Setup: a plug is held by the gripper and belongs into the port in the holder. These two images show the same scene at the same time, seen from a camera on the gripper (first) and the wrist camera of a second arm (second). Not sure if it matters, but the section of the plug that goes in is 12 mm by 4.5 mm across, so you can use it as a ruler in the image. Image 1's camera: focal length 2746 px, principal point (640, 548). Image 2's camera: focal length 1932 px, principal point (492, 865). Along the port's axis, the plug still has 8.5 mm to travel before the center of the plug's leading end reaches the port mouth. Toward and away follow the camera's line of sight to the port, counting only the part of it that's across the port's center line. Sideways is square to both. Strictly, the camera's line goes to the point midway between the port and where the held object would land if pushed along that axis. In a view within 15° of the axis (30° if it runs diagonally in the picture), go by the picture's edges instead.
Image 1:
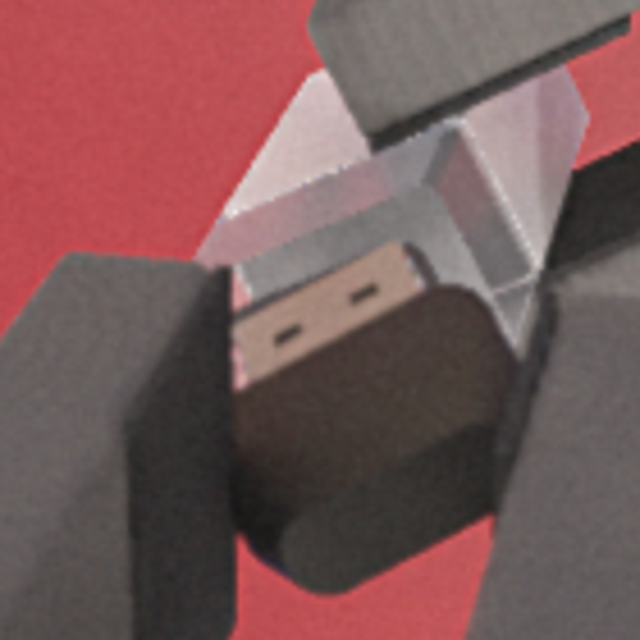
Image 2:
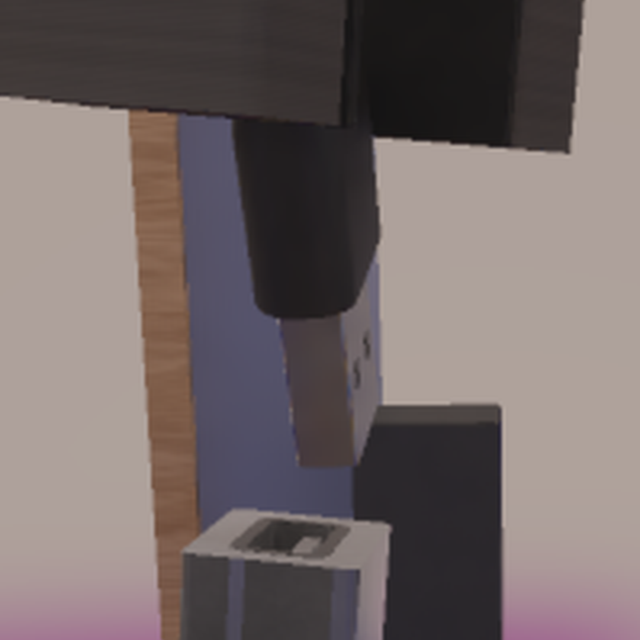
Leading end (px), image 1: (330, 310)
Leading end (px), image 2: (339, 434)
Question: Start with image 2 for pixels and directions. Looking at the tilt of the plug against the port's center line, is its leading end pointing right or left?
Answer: Right
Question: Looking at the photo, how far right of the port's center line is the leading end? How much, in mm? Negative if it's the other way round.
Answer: 3.1
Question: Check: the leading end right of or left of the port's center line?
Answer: Right
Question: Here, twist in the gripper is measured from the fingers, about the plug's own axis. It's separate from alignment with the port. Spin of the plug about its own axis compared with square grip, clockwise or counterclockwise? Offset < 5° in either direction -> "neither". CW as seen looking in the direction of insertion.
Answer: Counterclockwise
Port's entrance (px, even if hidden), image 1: (341, 322)
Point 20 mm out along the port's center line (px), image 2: (306, 267)
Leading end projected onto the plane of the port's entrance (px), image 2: (332, 548)
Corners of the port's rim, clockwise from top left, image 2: (243, 548), (273, 520), (337, 527), (312, 555)
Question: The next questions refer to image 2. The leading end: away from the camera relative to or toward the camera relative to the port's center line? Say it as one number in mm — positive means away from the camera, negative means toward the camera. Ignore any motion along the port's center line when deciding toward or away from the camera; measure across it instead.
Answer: -3.4
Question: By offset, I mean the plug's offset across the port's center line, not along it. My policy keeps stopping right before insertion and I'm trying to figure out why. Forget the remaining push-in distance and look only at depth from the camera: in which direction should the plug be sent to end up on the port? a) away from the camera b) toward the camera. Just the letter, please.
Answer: a
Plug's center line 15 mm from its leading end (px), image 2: (316, 232)
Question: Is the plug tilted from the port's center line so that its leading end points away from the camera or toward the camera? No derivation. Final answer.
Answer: Away
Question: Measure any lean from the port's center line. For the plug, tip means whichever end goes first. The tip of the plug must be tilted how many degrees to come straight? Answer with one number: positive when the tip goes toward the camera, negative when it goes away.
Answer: +16.0°
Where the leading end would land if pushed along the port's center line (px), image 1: (354, 261)
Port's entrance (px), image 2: (292, 537)
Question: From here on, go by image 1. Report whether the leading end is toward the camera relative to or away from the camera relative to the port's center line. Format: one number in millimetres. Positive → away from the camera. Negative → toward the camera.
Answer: -4.5
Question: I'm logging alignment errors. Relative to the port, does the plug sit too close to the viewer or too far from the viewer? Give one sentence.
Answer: It sits too close to the viewer.
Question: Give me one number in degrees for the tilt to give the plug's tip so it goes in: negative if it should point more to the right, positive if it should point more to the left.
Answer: -16.3°
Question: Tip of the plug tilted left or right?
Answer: Left
